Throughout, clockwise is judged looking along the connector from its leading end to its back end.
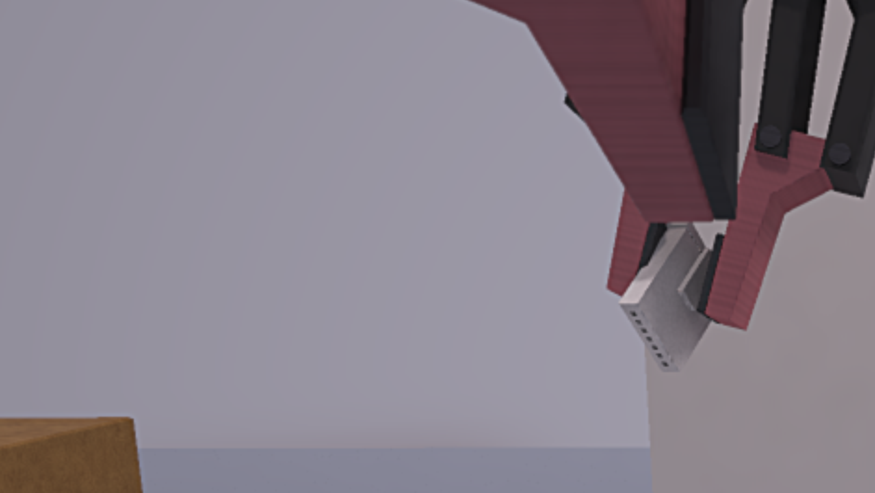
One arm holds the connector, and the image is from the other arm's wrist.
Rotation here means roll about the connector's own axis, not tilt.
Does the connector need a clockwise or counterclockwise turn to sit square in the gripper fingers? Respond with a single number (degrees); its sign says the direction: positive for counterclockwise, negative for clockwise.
-26

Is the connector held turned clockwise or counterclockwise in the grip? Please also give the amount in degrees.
26 degrees counterclockwise
